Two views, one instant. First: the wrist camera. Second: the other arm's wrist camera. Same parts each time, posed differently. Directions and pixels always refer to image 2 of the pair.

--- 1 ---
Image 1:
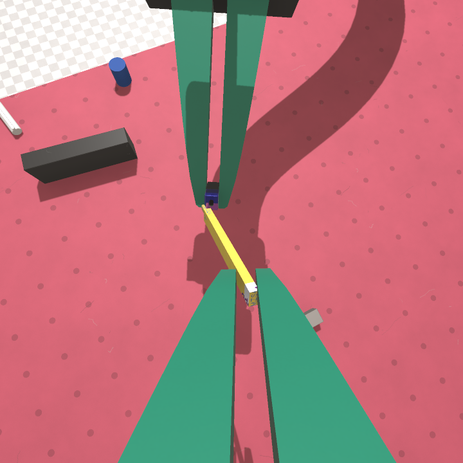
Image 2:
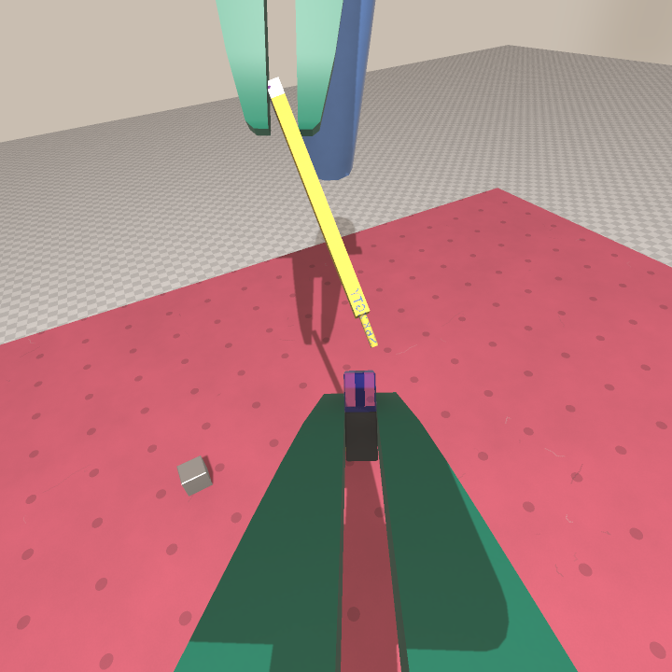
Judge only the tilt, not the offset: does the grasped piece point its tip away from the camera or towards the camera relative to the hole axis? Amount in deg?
towards, 1°
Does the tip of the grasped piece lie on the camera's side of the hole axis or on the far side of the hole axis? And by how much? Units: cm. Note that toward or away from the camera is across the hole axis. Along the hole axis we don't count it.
0.00 cm
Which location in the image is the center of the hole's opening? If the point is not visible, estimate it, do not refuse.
(359, 371)
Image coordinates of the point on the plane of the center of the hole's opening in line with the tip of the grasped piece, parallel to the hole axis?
(375, 371)
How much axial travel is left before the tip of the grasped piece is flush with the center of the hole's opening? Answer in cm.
0.70 cm

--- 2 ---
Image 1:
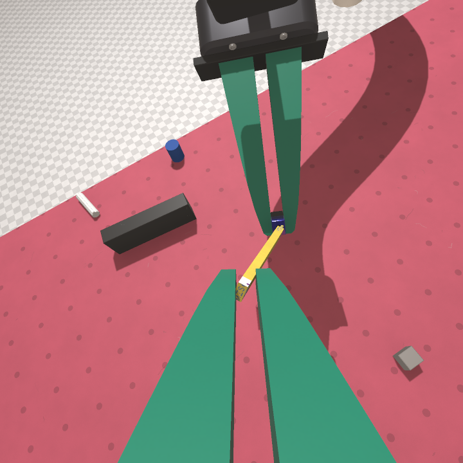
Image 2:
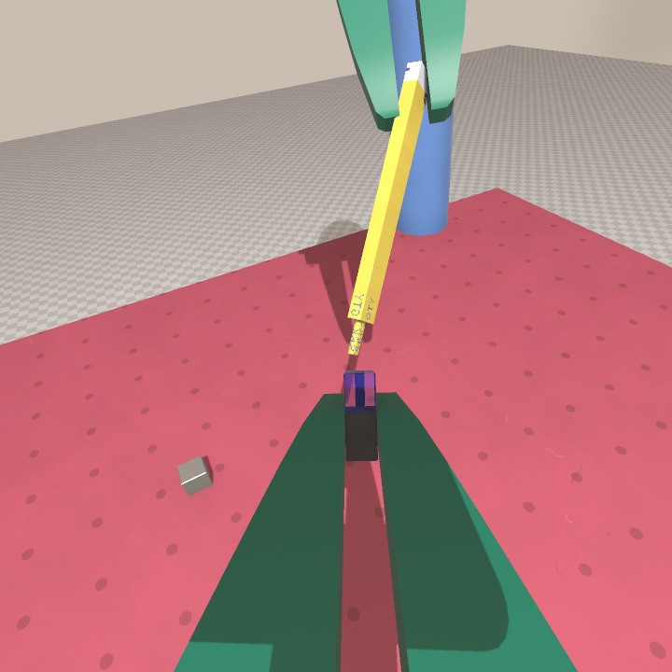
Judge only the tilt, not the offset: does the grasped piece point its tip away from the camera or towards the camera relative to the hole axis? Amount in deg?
away, 1°
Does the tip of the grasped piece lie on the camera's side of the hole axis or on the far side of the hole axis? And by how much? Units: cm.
camera's side, 0.16 cm
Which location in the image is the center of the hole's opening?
(359, 371)
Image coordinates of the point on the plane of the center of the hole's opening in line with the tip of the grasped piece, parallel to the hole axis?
(353, 372)
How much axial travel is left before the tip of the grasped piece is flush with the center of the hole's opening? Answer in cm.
0.50 cm

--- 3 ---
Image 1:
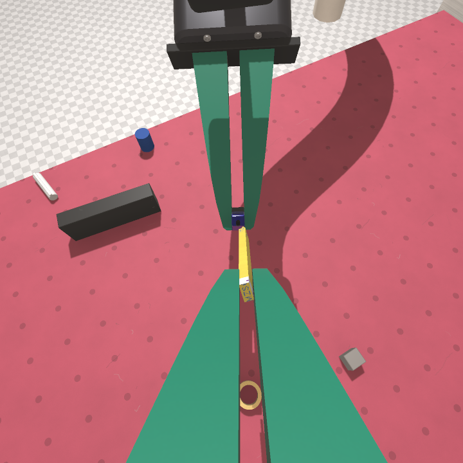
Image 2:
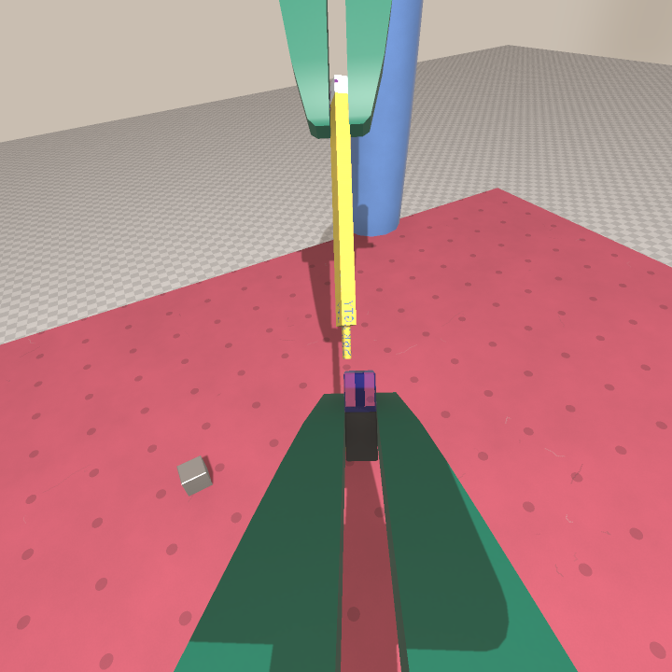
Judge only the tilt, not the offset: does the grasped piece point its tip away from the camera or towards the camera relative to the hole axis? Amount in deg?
0°
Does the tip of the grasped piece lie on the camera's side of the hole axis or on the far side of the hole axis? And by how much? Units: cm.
far side, 0.34 cm
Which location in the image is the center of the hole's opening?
(359, 371)
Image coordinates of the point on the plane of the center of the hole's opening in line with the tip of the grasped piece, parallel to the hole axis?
(347, 371)
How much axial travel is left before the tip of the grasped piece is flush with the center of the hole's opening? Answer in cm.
0.37 cm

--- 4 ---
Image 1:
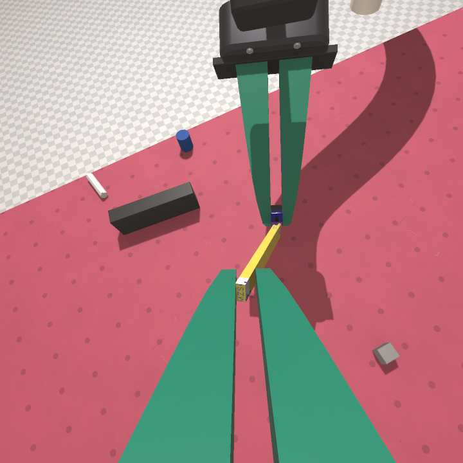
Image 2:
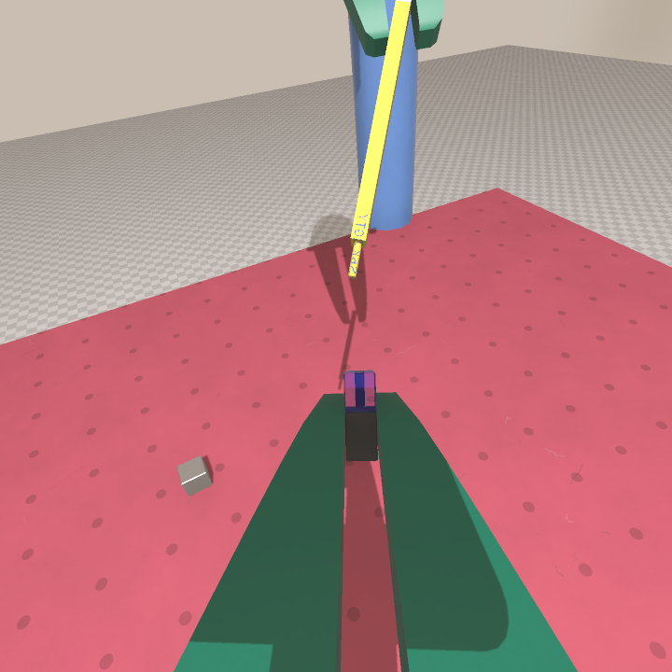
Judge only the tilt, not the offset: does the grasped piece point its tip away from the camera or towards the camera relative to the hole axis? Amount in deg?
towards, 1°
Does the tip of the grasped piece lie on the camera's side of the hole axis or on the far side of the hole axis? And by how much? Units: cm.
camera's side, 0.36 cm
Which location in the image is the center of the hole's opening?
(359, 371)
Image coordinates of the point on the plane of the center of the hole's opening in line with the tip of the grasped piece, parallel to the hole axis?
(354, 372)
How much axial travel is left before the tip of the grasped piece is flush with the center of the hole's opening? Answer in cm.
2.65 cm

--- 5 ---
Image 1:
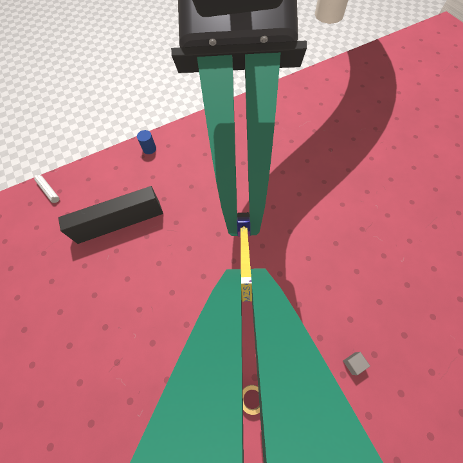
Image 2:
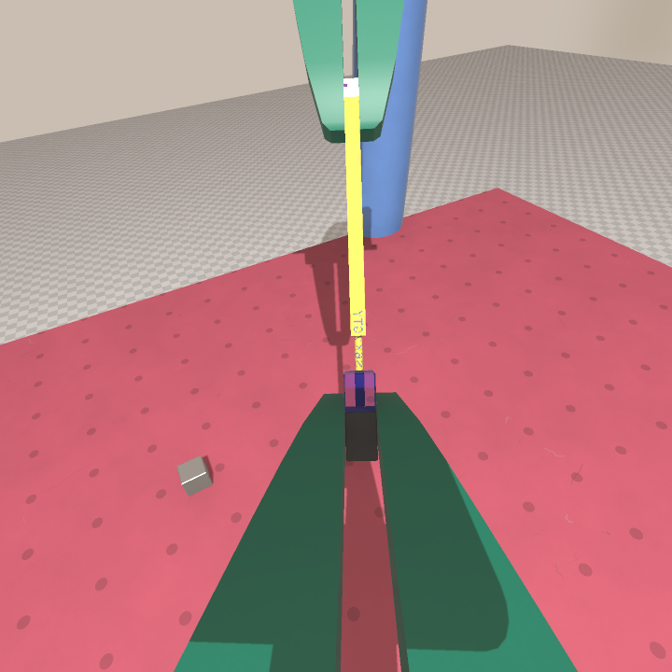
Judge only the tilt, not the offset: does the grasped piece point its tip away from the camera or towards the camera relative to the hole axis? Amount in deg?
0°
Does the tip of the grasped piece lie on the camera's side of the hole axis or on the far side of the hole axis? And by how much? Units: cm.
0.00 cm
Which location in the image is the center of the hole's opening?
(359, 371)
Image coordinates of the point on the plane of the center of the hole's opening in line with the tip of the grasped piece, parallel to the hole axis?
(359, 371)
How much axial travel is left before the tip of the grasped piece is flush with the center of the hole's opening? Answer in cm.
0.04 cm
